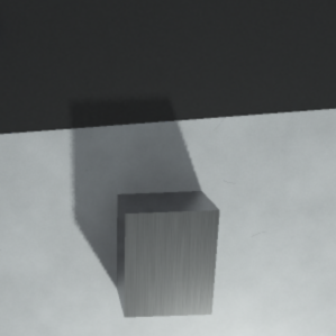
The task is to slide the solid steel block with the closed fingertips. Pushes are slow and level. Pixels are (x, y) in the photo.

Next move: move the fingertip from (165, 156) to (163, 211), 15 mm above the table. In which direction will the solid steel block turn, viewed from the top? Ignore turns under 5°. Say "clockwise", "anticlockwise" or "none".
none
